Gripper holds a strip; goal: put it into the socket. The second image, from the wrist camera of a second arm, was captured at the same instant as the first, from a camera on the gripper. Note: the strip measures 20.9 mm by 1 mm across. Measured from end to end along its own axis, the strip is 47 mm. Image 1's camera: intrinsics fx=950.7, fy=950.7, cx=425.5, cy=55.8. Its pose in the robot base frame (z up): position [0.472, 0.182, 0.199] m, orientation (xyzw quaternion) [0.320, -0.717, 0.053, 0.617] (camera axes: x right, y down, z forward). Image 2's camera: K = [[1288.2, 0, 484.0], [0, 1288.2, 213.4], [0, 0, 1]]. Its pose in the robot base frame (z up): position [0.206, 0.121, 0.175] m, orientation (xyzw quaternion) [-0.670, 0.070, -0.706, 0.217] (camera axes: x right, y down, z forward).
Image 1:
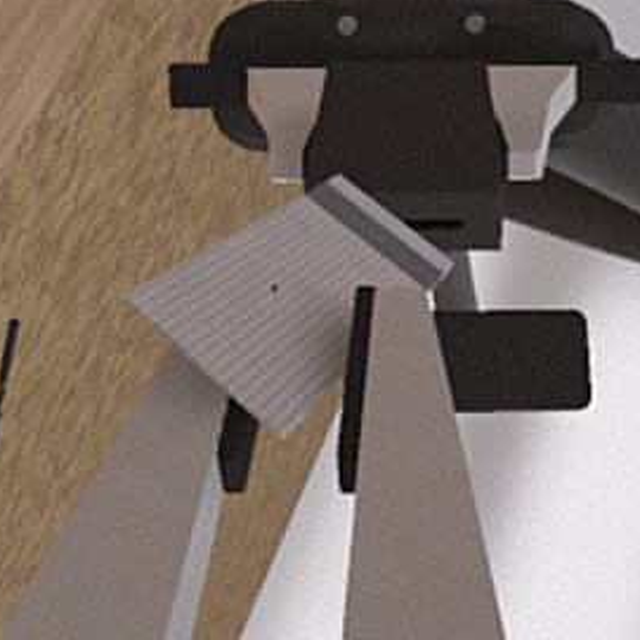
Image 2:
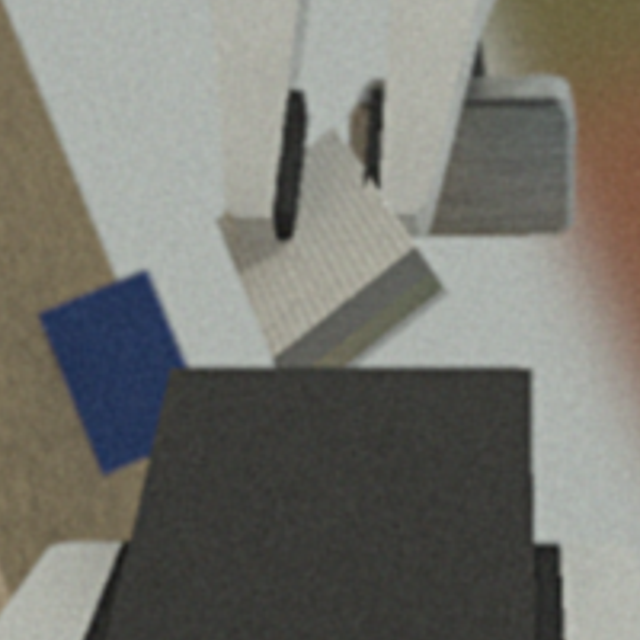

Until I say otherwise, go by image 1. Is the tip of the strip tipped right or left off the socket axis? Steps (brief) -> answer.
Tip at [394, 220]
30 mm back along its center line: [287, 300]
If it were straight, that would be at [387, 374]
The difference has a component of 102.7 px left
At about 8.89 px/mm, that's 102.7 / 8.89 = 11.6 mm
Its back end leans asin(11.6 / 30) = 23° that way, so its tip points right
Answer: right
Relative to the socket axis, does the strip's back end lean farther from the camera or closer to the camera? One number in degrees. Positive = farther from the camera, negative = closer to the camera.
-15
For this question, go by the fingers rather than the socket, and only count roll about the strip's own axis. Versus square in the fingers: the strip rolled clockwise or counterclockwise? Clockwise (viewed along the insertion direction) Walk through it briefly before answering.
Across its tip, its midline runs from [337, 177] to [453, 266]
Square in the fingers, that would run from [328, 212] to [463, 229]
So it's rolled about 32° clockwise
Answer: clockwise
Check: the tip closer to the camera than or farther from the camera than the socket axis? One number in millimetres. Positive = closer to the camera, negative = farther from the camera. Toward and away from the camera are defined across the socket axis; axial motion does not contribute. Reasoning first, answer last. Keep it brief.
Image 1: tip at [394, 220], socket at [395, 225]
Image 2: tip at [370, 350], socket at [342, 400]
Let g be the gap along the axis, d the offset away from image 1's camera, and s the offset to the right in image 1
s ≈ -0.2 mm
In image 1 it looks -0.7 mm out along the axis: 0.57 g + 0.82 d = -0.7
In image 2 it looks 5.6 mm out along the axis: 0.8 g + 0.59 d + 0.13 s = 5.6
Solving: g = 15.7 mm, d = -11.8 mm
Answer: 11.8
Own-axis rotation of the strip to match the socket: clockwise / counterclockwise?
counterclockwise
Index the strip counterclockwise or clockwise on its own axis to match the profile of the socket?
counterclockwise
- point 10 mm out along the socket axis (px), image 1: [393, 263]
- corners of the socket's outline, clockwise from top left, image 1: [328, 222], [461, 220], [461, 229], [329, 230]
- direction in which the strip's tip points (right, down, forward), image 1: [0.37, -0.14, 0.92]
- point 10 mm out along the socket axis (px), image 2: [351, 318]
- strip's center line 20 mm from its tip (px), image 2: [324, 264]
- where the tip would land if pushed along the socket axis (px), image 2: [358, 473]
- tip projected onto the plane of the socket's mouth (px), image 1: [396, 162]
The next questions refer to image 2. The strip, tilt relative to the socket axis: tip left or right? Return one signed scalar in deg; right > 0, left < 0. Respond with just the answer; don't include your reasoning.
19
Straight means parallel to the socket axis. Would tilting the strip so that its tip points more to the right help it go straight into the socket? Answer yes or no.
no
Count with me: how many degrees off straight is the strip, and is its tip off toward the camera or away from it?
20 degrees, toward the camera.
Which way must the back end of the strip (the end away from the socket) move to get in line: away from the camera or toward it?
Toward it
